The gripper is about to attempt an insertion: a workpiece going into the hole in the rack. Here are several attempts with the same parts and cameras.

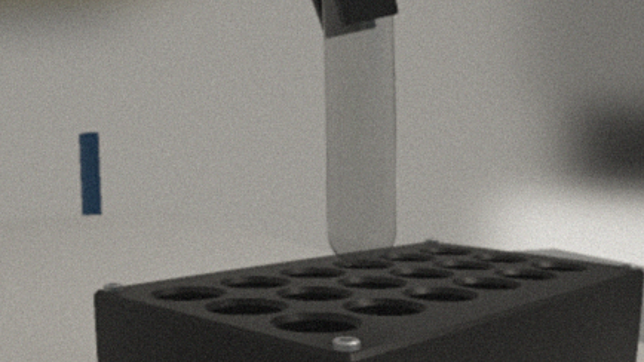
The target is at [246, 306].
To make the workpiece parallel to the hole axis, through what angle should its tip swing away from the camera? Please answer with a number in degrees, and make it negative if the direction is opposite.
0

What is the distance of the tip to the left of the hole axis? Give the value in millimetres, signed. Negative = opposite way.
-32

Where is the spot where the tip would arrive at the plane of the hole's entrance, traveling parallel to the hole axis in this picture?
[360, 303]

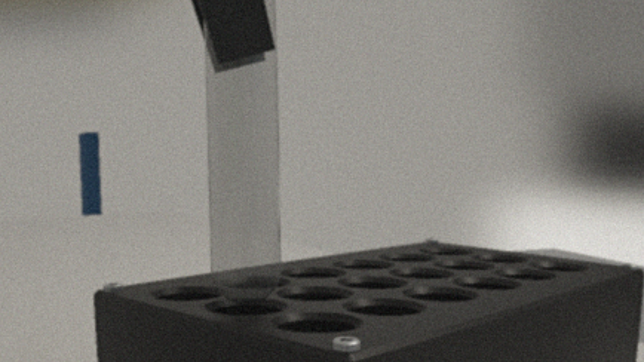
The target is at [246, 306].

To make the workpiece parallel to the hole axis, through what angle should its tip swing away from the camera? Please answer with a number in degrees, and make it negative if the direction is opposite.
0

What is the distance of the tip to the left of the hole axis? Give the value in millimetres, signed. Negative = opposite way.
0

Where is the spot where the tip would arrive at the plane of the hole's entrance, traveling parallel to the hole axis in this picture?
[246, 306]

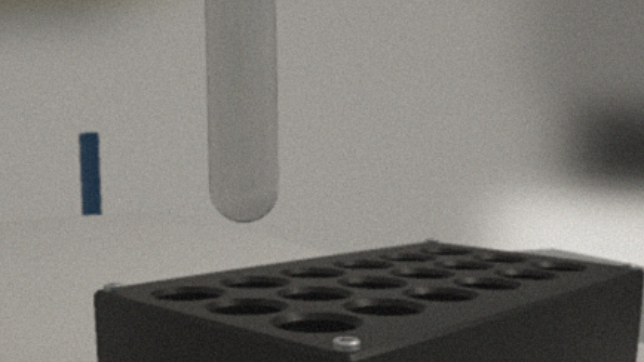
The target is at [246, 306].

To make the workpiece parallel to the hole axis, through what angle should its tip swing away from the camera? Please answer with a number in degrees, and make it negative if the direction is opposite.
-2

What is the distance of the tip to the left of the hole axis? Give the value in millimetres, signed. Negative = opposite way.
0

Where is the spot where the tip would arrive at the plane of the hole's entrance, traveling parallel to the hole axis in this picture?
[245, 302]

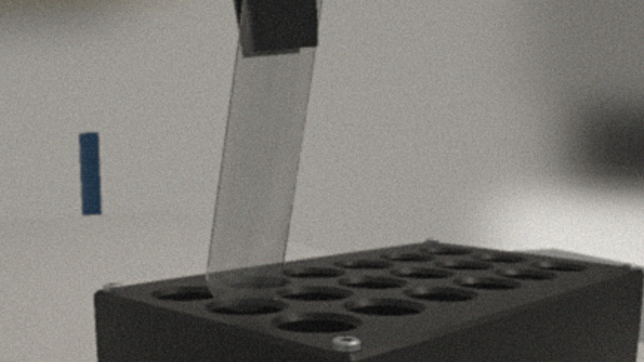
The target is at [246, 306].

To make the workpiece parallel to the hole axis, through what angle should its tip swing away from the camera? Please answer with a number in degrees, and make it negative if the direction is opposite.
-2

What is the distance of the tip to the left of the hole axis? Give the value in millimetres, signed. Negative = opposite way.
2

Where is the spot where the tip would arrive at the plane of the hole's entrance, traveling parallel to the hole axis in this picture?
[238, 318]

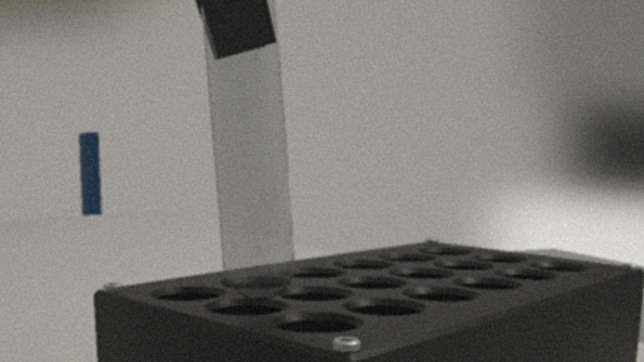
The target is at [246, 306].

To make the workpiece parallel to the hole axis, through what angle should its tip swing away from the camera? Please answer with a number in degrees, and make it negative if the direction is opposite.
-1

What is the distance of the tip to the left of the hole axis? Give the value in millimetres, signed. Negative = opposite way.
-4

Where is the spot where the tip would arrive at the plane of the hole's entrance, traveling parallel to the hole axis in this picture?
[261, 309]

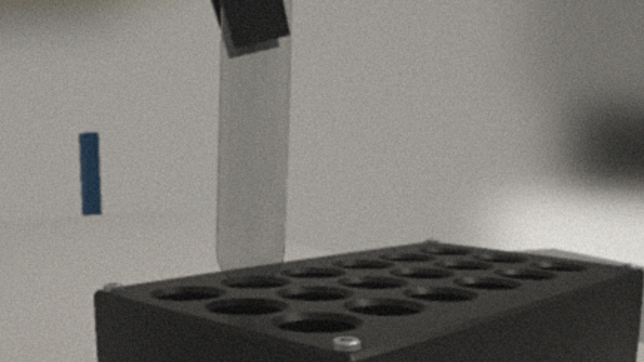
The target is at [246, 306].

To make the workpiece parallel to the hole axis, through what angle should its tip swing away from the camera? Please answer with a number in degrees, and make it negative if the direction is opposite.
-1

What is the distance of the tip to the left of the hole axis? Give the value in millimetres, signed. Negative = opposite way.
-1

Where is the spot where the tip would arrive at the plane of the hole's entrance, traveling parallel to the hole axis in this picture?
[249, 303]

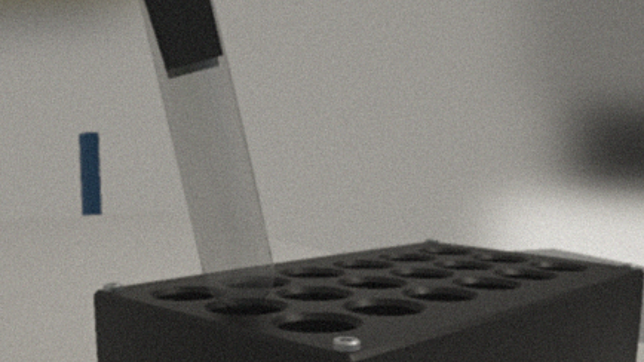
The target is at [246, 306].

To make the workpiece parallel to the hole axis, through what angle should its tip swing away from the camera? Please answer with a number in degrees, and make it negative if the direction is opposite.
-1

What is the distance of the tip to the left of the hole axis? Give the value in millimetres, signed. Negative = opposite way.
0

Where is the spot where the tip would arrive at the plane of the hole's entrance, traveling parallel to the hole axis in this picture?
[246, 308]

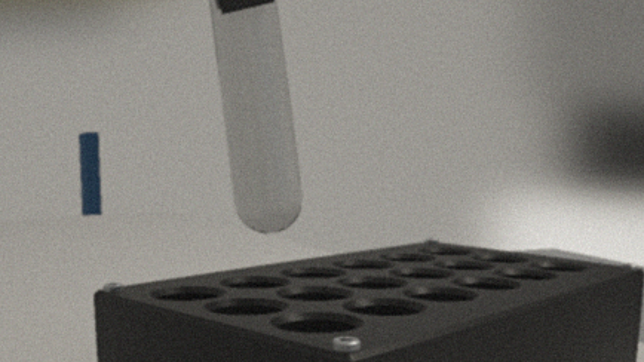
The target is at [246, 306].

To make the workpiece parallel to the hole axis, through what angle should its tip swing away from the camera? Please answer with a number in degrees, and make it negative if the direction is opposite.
7

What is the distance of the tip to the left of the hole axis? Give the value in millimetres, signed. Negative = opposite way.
-8

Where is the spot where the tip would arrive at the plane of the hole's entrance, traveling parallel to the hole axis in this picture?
[272, 301]
